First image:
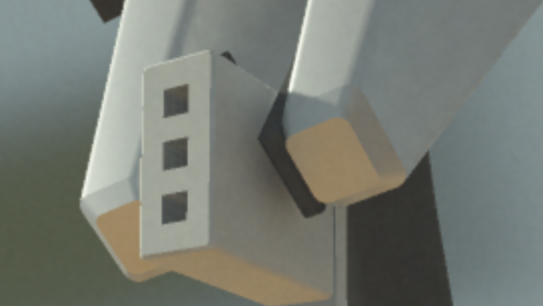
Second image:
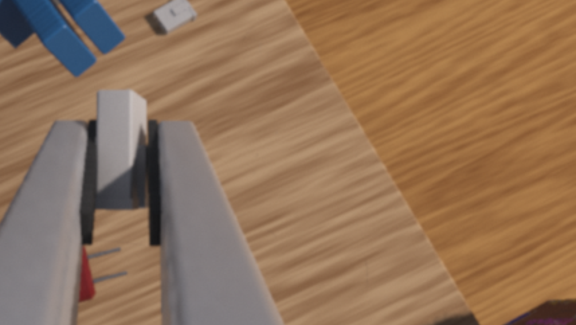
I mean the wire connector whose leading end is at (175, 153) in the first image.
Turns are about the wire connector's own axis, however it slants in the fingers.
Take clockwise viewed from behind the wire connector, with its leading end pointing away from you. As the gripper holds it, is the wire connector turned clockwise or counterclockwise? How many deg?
Counterclockwise, 11 deg
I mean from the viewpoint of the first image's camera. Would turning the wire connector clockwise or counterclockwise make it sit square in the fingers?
Counterclockwise
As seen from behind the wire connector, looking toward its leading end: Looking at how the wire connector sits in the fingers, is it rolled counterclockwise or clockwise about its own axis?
Counterclockwise
